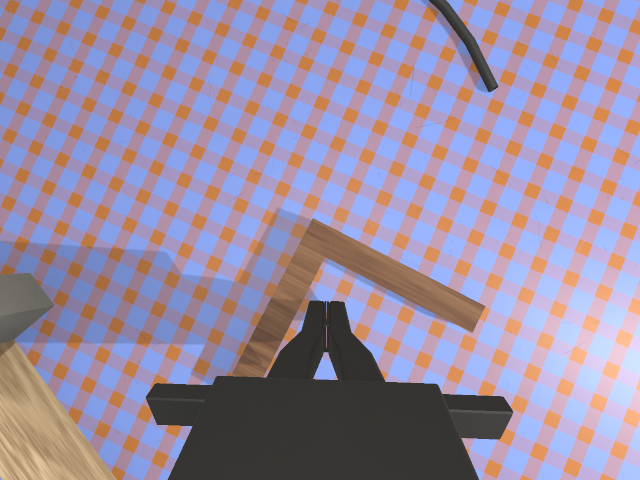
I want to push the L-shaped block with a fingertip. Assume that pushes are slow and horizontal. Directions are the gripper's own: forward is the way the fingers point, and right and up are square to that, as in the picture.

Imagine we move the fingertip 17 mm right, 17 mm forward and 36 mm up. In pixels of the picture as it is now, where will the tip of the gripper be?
(358, 241)

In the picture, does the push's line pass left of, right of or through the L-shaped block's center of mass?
Through it

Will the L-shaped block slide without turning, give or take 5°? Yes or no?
Yes

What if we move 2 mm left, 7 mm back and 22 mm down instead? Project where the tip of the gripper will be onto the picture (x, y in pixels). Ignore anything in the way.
(322, 354)
